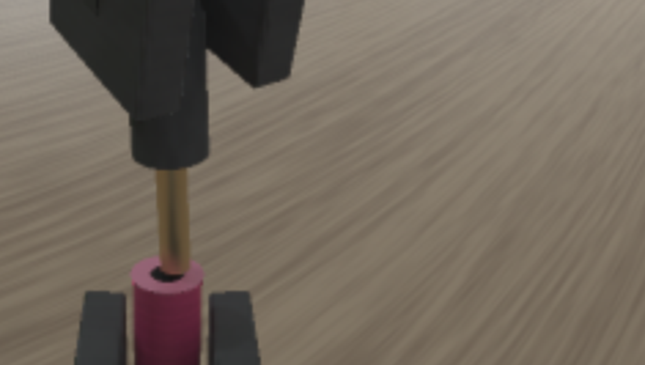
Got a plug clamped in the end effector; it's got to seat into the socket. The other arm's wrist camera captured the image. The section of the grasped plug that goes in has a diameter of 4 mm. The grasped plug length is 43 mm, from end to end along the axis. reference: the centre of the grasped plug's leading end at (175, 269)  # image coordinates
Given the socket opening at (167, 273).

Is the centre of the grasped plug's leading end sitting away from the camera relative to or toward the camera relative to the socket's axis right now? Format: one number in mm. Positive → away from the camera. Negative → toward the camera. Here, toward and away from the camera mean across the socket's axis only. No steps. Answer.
0.7
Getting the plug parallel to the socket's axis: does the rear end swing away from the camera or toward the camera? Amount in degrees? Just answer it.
2° away
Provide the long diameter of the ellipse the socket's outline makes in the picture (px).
35
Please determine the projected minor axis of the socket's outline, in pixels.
18
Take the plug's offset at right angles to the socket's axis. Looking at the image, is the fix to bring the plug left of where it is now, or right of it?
The fix is to bring it left.
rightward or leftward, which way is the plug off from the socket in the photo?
rightward
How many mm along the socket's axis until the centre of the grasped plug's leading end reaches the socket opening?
0.2 mm
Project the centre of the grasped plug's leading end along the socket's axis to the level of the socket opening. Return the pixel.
(175, 271)
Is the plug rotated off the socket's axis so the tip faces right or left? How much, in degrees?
2° right
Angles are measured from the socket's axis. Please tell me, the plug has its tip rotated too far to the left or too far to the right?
Too far to the right.
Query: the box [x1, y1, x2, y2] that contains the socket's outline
[149, 265, 184, 282]
